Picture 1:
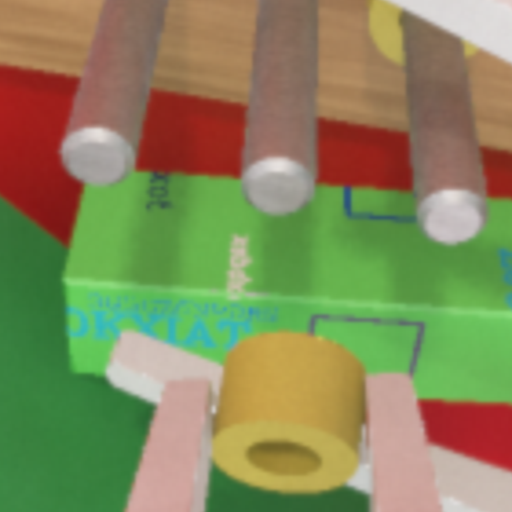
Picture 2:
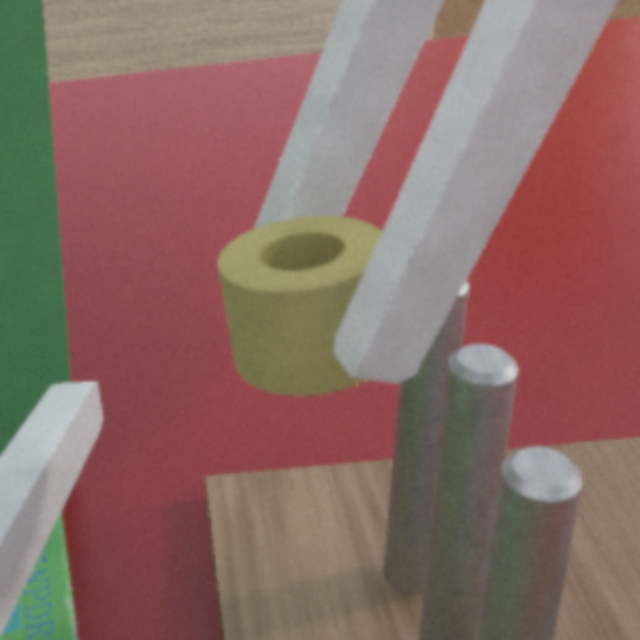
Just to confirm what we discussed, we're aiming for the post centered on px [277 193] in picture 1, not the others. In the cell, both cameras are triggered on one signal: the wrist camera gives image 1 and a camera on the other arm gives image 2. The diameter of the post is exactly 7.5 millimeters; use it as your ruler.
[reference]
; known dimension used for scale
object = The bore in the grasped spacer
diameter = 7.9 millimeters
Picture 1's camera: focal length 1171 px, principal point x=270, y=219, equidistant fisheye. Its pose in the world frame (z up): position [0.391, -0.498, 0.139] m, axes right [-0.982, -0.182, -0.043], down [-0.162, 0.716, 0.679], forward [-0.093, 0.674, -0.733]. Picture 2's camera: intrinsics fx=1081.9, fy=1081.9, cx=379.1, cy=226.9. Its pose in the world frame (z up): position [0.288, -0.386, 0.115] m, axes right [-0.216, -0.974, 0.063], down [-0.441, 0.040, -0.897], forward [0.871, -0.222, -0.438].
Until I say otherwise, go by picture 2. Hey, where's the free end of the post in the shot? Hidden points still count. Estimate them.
x=484, y=358
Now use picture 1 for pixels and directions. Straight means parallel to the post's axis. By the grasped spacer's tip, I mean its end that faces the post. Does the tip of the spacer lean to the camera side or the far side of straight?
It leans to the camera side, by 8°.
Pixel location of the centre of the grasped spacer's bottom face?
x=295, y=370
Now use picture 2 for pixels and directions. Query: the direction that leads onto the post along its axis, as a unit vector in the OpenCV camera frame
[-0.06, 0.90, 0.44]
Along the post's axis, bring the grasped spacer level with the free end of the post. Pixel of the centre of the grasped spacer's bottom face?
x=314, y=404
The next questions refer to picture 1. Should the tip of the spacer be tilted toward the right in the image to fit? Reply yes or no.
no
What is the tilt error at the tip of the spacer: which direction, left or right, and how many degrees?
Right, 5°
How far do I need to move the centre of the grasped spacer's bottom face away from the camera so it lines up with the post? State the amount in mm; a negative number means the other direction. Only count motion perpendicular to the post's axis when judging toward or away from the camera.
-20
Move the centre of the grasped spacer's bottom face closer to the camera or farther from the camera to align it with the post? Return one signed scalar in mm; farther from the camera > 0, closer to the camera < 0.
-20
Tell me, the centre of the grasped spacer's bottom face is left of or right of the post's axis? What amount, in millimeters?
3 mm right
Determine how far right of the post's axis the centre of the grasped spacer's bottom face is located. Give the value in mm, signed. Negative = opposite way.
3
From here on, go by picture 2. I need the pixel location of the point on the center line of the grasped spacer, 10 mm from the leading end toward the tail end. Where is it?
x=303, y=258
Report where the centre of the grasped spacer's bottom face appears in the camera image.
x=316, y=352
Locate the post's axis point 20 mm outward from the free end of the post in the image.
x=505, y=186
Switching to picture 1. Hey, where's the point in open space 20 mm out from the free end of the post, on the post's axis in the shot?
x=268, y=345
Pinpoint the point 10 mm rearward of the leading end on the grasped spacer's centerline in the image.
x=284, y=452
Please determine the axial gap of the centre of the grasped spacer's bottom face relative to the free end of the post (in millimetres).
6
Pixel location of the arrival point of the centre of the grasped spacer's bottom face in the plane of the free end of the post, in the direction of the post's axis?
x=297, y=329
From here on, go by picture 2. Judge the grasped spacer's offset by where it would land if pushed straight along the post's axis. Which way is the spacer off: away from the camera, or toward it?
toward
